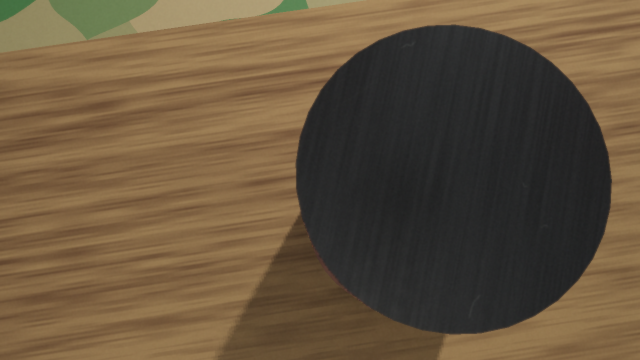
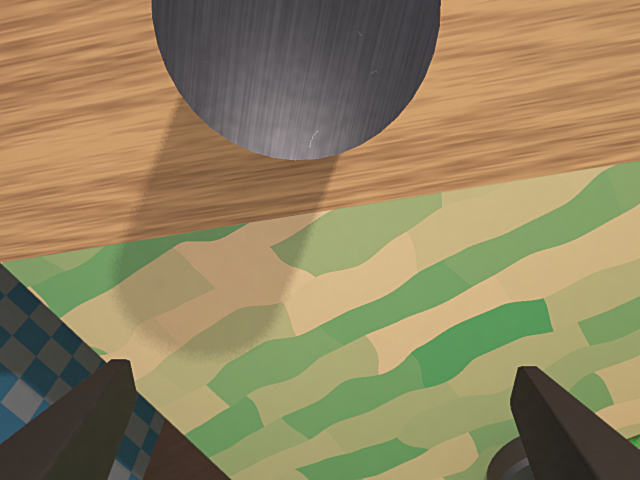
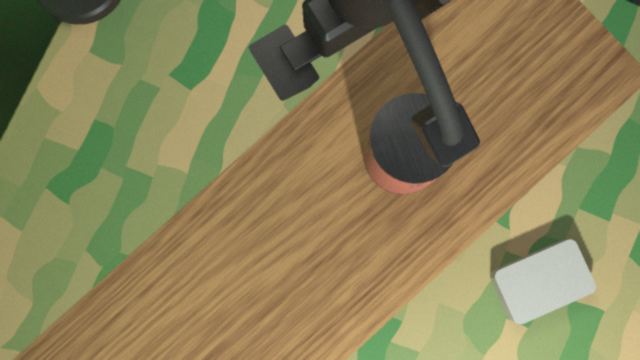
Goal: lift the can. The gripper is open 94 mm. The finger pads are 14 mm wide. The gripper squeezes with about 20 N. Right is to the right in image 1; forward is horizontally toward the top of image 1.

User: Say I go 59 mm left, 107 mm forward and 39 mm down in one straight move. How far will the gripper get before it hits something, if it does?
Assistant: All the way
